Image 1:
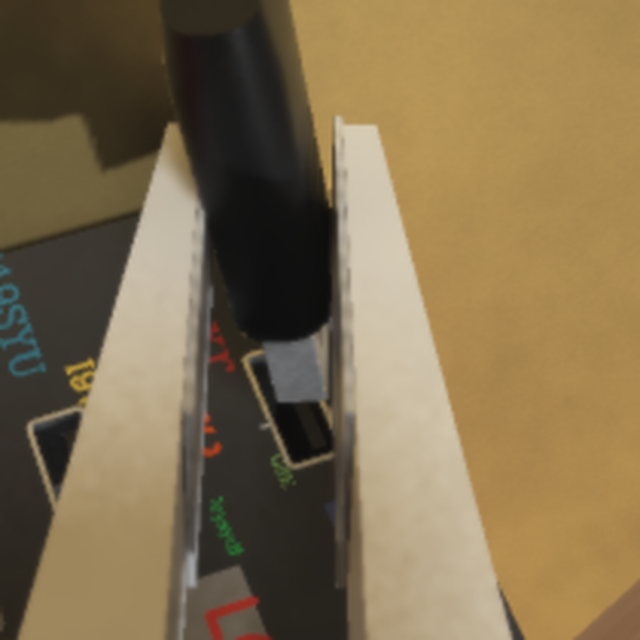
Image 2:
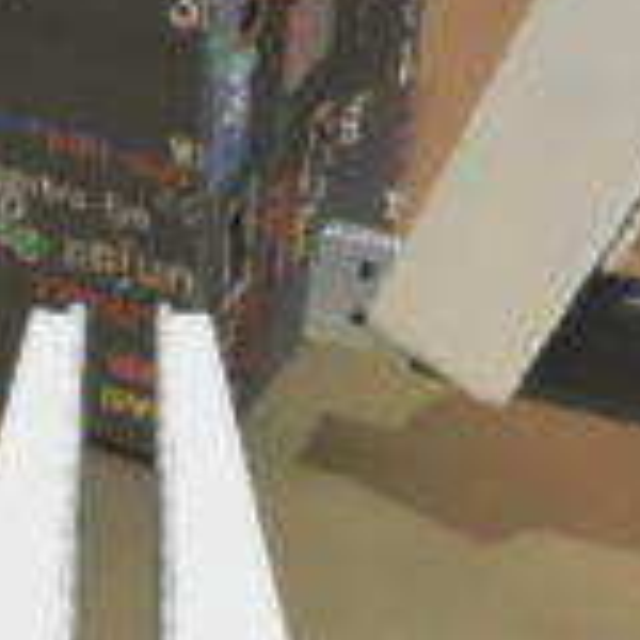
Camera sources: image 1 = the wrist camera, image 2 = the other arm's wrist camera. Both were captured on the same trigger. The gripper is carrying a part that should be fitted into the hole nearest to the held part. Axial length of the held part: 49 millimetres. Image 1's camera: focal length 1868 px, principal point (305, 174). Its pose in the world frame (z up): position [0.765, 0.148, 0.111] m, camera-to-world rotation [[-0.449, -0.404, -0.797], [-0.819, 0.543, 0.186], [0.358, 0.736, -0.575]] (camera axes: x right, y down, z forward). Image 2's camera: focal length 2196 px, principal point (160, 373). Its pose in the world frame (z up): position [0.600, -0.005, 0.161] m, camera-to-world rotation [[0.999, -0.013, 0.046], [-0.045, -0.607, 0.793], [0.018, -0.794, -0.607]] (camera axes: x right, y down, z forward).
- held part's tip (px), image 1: (302, 343)
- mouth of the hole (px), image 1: (292, 403)
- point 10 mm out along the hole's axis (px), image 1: (294, 344)
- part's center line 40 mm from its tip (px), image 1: (232, 53)
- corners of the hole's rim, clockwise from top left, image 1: (246, 358), (293, 344), (340, 449), (292, 465)
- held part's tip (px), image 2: (315, 277)
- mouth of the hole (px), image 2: (237, 249)
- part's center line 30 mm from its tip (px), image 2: (593, 341)
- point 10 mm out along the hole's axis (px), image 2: (321, 274)
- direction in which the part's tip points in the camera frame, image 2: [-0.94, -0.23, 0.23]
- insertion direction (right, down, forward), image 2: [-0.89, -0.29, 0.36]
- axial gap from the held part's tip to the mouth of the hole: 9.6 mm
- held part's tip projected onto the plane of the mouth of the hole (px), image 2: (234, 252)
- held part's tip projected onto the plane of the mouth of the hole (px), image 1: (300, 400)
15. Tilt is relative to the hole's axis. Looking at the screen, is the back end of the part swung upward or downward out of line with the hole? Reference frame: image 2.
upward
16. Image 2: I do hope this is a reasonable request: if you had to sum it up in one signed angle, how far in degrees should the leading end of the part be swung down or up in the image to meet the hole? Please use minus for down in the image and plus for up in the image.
+4°
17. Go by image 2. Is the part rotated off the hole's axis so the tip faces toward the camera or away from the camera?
toward
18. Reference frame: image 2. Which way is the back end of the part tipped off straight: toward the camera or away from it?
The back end is tipped away from the camera.
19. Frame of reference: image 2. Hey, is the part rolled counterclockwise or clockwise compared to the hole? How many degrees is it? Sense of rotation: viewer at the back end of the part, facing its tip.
clockwise, 21°
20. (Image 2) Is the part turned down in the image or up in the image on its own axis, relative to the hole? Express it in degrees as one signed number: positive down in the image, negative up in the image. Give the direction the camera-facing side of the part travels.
-21
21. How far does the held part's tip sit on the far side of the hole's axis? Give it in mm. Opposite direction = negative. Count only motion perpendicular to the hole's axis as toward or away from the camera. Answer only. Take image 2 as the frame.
-0.6
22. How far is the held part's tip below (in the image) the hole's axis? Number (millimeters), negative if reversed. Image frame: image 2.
0.5
